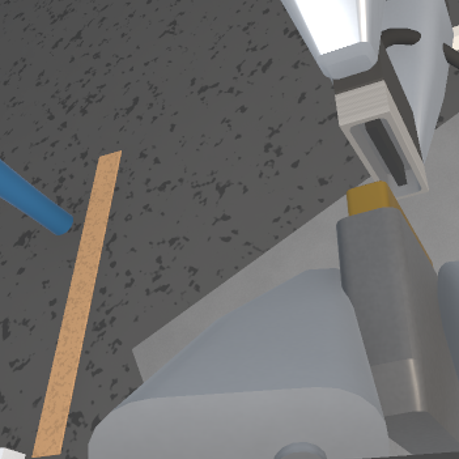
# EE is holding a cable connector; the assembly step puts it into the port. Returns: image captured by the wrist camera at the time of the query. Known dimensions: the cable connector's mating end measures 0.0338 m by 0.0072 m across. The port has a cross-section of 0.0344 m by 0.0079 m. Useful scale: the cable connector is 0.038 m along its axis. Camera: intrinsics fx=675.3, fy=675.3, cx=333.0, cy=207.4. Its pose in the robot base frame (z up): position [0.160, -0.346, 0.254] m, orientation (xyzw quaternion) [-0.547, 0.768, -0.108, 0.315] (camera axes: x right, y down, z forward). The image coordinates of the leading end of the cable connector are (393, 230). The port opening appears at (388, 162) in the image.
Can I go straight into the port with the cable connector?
Not yet. Swing the cable connector's back end 6° to the far side, pivoting on its leading end. Move the cable connector 1 mm right and 13 mm to the far side. Then guide it straight in.
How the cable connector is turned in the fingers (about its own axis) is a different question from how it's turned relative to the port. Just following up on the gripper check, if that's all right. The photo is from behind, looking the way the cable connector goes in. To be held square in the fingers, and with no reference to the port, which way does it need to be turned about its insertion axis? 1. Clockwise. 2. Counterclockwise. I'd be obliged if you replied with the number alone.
1
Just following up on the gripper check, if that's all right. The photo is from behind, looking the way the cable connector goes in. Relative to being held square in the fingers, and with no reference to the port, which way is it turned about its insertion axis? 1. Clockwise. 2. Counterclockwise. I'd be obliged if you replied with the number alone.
2
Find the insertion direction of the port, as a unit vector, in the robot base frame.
[0.98, -0.15, 0.14]
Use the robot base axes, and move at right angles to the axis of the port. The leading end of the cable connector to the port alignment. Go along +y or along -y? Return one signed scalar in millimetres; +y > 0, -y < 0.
1
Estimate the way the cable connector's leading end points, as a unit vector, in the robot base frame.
[0.99, -0.15, 0.03]
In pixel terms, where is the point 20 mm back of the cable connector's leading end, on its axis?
(407, 330)
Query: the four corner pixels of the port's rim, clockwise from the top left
(347, 127), (385, 116), (422, 190), (391, 198)
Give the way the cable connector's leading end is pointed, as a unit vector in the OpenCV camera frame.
[-0.08, -0.84, 0.54]
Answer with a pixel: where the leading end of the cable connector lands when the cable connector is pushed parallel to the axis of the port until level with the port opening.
(376, 130)
